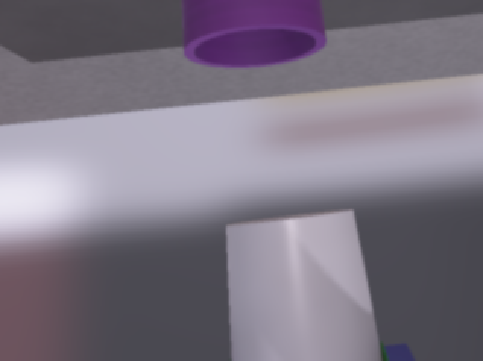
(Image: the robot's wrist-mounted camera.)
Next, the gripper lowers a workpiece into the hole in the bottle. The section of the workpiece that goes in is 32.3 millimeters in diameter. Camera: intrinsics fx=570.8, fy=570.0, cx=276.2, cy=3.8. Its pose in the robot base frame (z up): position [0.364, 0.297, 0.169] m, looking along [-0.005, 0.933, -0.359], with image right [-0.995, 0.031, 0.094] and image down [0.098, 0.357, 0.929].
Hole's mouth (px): (255, 48)
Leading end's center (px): (289, 217)
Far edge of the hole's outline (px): (257, 64)
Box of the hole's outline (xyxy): [194, 28, 316, 65]
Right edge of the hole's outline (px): (316, 43)
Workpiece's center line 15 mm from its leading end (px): (297, 286)
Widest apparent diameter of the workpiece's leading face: 127 px
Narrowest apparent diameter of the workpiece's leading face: 4 px
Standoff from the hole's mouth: 42.7 mm
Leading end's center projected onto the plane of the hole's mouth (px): (273, 46)
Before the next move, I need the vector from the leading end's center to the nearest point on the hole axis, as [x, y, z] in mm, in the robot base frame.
[4.7, 0.5, 0.0]
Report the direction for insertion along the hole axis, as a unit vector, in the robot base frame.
[0.00, 0.00, -1.00]
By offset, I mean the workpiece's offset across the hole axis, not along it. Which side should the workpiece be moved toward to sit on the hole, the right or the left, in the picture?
left
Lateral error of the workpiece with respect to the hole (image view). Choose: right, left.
Right
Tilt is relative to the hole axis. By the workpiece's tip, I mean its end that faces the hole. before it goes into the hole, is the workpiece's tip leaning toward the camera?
yes
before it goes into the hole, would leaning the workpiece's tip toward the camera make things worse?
yes
